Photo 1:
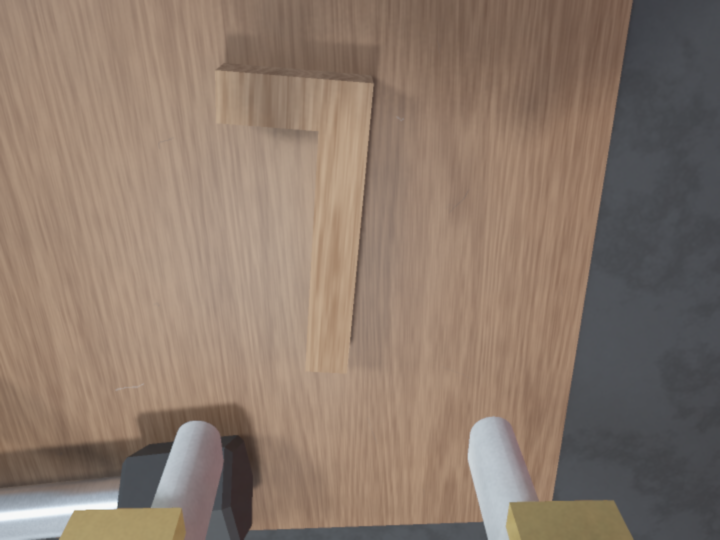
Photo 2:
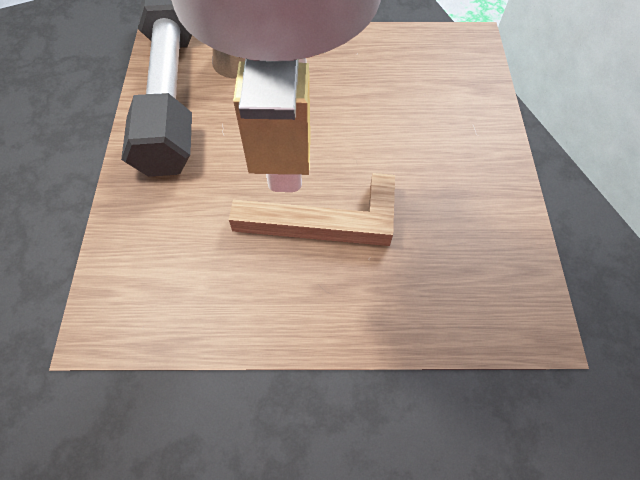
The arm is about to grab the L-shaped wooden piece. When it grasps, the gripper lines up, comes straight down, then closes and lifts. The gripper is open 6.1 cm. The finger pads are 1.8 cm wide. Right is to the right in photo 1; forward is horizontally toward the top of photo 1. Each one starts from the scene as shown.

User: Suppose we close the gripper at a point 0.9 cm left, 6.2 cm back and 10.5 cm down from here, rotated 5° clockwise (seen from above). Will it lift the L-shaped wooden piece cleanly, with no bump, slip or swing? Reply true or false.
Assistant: false

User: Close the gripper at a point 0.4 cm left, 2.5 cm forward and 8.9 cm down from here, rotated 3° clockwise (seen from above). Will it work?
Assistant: No

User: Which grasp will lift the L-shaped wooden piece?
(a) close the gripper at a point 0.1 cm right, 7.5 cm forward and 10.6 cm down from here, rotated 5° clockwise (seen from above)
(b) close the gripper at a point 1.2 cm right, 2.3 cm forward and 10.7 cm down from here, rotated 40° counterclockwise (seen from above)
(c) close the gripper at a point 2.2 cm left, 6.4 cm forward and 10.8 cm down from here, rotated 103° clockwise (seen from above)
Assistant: (c)
